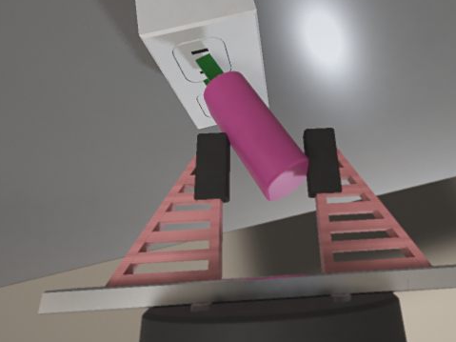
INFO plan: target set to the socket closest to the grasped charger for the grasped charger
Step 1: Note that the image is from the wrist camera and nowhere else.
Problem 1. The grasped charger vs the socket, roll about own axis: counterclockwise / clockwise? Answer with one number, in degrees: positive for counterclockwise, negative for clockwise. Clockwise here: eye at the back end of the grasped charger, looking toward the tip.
-2
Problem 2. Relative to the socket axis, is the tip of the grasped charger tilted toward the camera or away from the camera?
Away
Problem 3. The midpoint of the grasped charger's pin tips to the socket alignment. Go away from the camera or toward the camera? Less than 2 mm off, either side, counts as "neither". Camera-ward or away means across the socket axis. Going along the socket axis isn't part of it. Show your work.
Tip at x=206, y=67, socket at x=204, y=61
Gap along the axis ≈ 2.4 mm
Pushed straight in, it lands at x=205, y=63
Its miss has a component of 1.7 px away from the camera
Scale that way ≈ 1.62 px/mm
Offset = 1.7 / 1.62 = 1.0 mm
So: neither
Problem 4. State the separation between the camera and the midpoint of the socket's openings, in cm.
13.6 cm
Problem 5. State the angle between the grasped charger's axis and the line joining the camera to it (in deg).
49°
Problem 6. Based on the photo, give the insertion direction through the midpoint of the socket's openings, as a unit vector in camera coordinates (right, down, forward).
[-0.26, -0.88, 0.40]
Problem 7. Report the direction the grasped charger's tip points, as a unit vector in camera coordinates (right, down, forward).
[-0.56, -0.73, 0.39]
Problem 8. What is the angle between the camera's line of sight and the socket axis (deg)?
50°
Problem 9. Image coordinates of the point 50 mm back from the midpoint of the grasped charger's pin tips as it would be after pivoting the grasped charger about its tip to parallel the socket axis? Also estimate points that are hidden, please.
x=229, y=179
